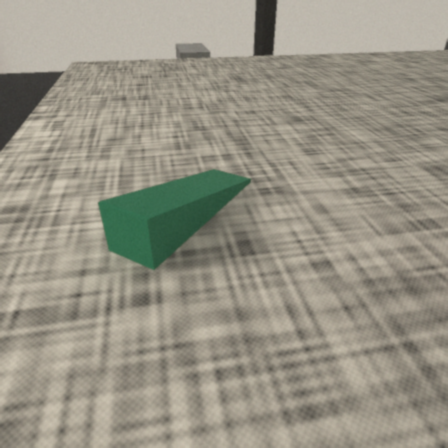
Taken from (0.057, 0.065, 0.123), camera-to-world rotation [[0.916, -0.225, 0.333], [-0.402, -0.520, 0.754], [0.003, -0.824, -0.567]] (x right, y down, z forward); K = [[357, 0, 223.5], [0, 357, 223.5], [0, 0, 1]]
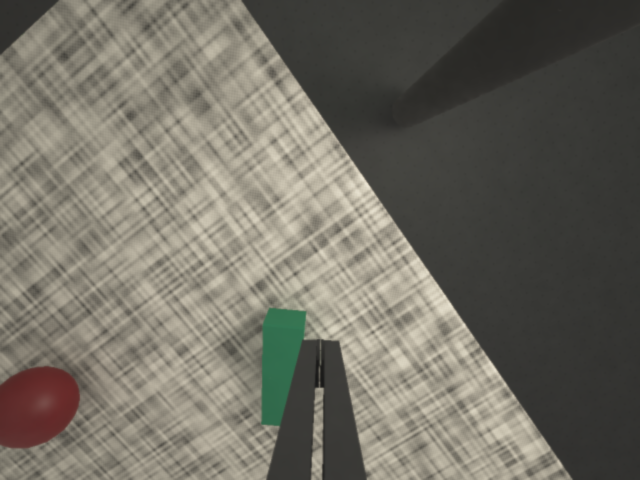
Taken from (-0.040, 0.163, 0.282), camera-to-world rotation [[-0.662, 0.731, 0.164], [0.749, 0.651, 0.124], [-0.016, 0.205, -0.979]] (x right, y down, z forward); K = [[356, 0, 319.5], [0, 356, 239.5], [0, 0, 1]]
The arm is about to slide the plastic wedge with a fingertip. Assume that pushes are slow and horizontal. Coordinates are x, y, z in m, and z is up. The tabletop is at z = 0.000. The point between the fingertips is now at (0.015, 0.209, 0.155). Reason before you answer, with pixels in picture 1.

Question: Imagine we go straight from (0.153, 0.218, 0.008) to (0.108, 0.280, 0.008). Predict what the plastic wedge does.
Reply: Center of mass: (174, 208)
Path: (267, 214) to (165, 183)
Looking along the push, its line passes 0.026 m right of the center of mass.
Pushing on the right turns it counterclockwise.
Answer: It slides, and turns counterclockwise by about 50° (seen from above).
